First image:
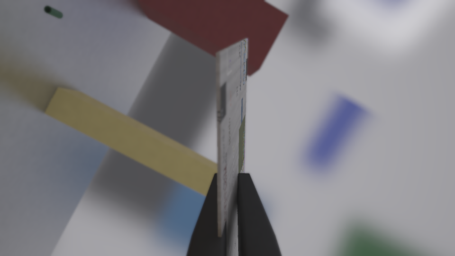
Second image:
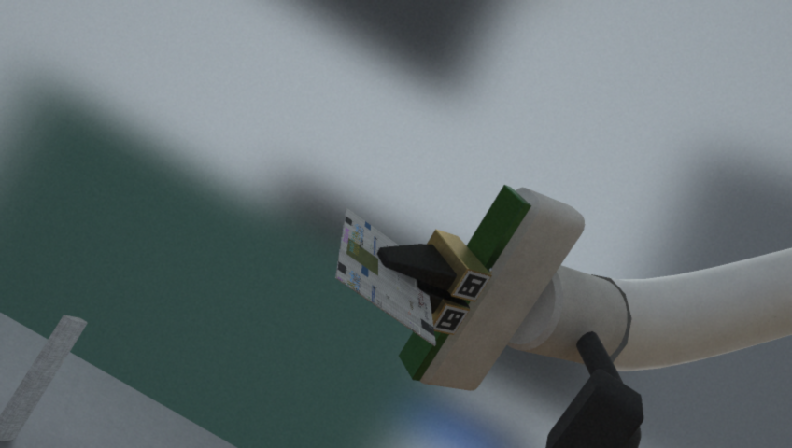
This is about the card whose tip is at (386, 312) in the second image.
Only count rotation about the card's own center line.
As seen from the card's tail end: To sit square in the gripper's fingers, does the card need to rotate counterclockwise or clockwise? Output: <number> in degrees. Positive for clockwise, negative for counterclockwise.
10
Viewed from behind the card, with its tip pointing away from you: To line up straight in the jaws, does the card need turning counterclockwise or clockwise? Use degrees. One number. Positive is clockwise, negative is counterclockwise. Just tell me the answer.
10
